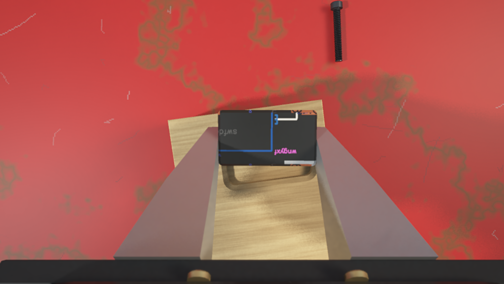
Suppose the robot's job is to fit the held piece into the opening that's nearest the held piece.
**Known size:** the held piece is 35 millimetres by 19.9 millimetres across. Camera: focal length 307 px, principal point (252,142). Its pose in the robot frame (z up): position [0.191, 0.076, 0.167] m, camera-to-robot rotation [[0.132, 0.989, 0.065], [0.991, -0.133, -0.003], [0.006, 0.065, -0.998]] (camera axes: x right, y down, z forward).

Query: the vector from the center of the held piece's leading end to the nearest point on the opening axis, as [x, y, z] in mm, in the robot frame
[10.0, 0.0, 0.0]
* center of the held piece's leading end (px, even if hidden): (265,133)
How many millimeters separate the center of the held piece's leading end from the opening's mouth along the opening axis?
Can't tell exactly when looking along the axis: roughly 4 to 19 mm. A side view would help.
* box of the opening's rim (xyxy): [221, 123, 313, 187]
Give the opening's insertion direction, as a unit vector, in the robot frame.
[0.00, 0.00, -1.00]
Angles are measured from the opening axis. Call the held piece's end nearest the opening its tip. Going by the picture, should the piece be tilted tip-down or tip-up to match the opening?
tip-down
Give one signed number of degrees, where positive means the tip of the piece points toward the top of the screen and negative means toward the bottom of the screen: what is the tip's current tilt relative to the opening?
2
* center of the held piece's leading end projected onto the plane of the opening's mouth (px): (264,133)
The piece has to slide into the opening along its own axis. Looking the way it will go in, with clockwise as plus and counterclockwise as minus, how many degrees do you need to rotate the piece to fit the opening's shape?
-8°
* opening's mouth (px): (267,155)
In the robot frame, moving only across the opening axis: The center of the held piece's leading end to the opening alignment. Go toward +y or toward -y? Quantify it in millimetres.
0.0 mm
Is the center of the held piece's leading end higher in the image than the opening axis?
yes
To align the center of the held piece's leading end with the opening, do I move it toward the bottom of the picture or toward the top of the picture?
down
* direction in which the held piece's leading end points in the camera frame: [0.02, -0.11, 0.99]
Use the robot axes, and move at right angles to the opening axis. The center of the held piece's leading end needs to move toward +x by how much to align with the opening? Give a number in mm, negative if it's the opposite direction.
10.0
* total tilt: 3°
